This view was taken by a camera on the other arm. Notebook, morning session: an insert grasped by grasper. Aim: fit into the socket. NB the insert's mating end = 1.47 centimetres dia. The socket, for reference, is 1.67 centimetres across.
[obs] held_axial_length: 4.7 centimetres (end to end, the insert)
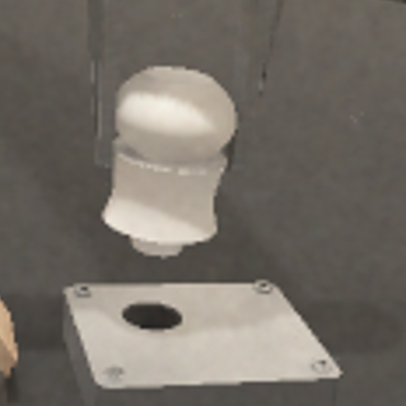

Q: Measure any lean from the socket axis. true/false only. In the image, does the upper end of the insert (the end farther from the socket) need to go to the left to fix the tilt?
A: true
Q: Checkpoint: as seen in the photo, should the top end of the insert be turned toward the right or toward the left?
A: left
